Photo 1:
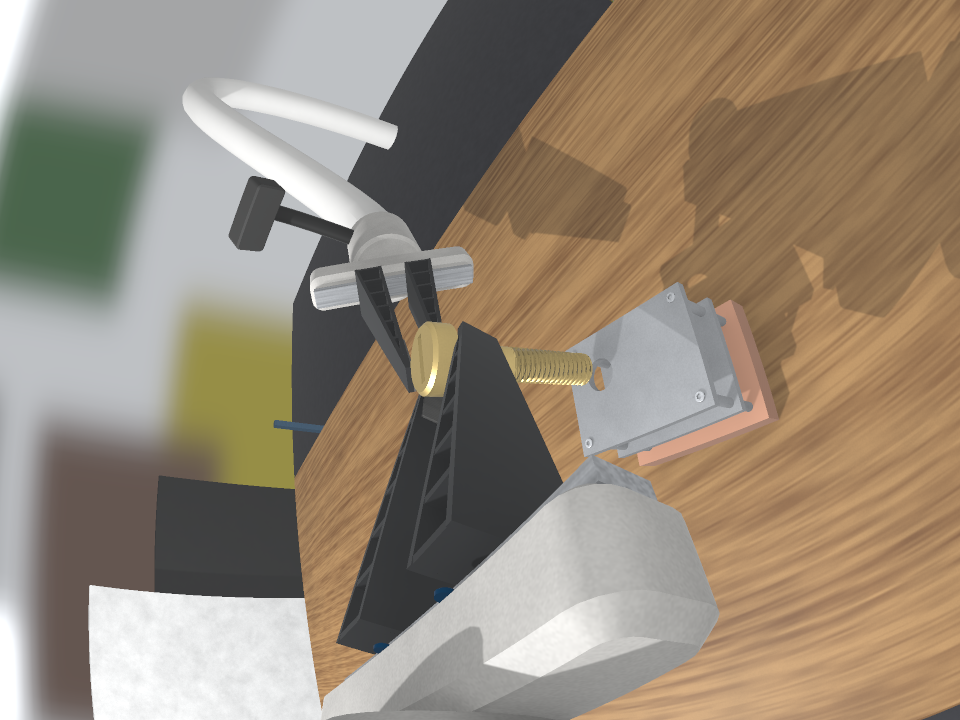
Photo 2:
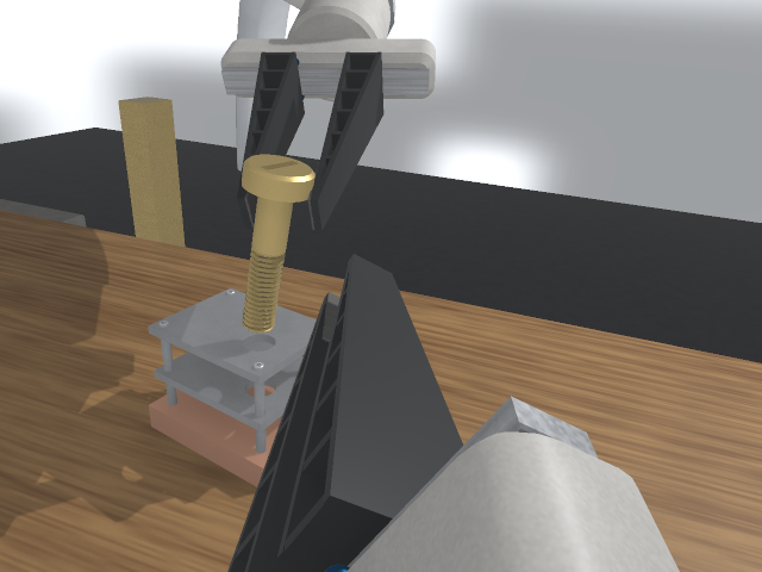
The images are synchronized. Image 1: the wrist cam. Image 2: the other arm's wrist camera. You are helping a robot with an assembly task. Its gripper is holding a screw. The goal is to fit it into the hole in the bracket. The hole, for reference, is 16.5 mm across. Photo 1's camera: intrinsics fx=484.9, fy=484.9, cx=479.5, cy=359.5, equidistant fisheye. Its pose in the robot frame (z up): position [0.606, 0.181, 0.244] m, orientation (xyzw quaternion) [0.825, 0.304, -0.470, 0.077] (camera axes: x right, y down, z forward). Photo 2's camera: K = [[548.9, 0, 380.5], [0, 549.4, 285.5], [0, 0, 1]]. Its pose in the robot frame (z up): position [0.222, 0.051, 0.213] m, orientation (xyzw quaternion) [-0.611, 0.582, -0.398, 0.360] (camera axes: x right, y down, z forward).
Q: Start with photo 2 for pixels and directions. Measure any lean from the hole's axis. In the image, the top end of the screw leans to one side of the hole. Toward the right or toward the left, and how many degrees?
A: Toward the right, 8°
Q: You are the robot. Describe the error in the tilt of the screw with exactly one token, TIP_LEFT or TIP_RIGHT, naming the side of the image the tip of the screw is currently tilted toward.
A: TIP_LEFT
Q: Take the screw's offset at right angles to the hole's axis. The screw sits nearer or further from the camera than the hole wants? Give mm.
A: Nearer, 1.5 mm.
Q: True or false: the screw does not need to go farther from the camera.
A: False
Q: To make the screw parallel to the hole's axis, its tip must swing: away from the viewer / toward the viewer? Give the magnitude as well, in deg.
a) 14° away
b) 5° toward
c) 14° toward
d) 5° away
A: b
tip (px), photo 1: (583, 369)
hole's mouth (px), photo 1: (600, 374)
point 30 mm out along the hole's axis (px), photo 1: (556, 365)
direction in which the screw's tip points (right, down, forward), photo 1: [0.90, 0.06, 0.44]
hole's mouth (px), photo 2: (259, 342)
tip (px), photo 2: (258, 324)
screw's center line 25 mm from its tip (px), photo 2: (264, 281)
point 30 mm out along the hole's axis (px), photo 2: (257, 289)
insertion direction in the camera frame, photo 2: [-0.07, 0.90, 0.42]
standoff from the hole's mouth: 11.2 mm
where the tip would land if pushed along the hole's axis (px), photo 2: (258, 344)
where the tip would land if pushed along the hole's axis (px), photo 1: (598, 372)
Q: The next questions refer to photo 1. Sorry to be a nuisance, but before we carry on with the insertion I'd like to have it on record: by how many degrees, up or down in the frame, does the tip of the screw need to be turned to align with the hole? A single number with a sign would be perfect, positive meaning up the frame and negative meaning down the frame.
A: -6°
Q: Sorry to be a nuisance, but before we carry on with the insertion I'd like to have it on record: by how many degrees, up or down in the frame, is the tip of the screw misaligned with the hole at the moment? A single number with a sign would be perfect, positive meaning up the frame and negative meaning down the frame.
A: +6°
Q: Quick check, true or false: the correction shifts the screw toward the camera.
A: True
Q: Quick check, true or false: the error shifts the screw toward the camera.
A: False
